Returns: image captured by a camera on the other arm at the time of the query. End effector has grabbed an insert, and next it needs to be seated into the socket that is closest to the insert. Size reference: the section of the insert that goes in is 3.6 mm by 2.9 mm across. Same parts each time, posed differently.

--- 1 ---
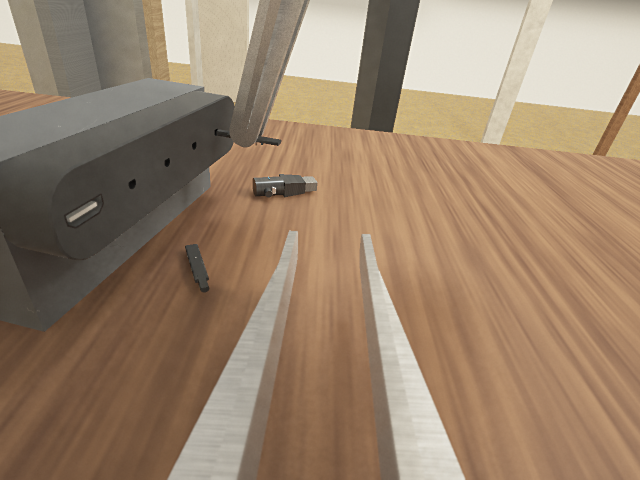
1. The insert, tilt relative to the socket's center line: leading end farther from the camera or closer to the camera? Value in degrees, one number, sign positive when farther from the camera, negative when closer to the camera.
0
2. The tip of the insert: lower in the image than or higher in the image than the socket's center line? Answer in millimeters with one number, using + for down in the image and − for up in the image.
0.0
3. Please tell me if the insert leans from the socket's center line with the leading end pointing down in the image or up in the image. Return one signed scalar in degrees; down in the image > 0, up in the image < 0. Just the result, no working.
0
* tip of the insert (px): [217, 132]
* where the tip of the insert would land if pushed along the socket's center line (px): [216, 131]

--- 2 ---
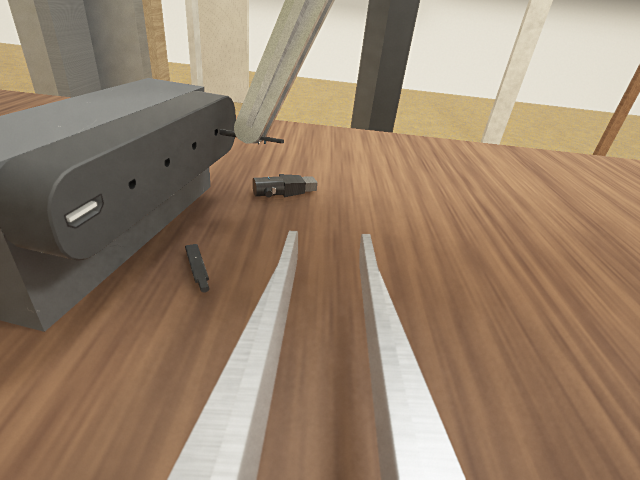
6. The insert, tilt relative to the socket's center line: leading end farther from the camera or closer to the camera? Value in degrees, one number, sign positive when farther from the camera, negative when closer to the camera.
-1
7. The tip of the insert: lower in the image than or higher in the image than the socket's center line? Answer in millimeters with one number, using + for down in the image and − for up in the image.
-0.7
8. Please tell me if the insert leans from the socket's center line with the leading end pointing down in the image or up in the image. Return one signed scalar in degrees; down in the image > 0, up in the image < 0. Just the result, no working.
0
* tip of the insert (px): [220, 131]
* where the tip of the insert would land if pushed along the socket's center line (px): [216, 130]

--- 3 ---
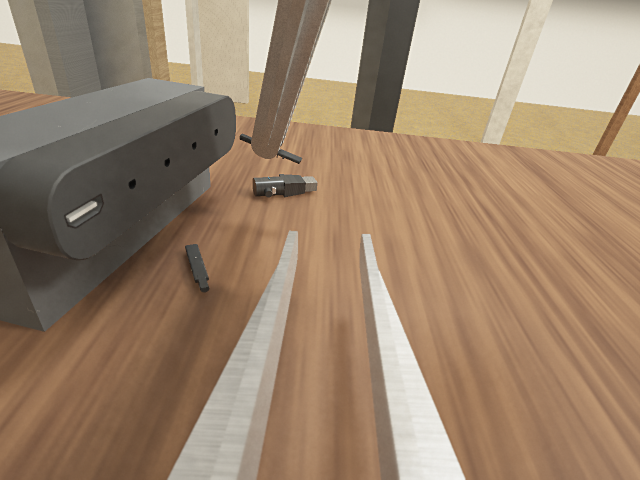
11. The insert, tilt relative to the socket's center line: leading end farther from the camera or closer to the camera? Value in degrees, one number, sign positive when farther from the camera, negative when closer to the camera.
-5
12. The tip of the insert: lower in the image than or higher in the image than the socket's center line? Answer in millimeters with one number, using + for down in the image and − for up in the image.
0.0
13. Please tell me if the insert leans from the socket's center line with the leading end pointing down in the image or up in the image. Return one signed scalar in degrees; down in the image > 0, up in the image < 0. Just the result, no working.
-12
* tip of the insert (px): [240, 136]
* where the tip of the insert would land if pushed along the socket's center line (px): [215, 131]
